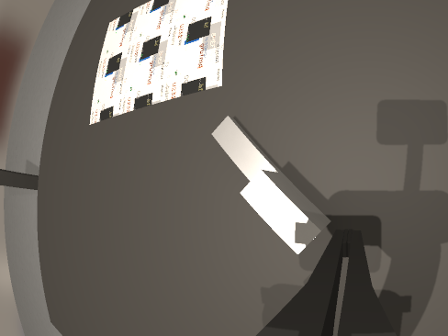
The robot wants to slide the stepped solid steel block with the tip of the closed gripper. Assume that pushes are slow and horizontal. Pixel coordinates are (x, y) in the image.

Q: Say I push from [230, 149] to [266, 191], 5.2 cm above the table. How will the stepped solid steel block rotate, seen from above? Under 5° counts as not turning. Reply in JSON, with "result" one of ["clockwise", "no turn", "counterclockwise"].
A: {"result": "no turn"}
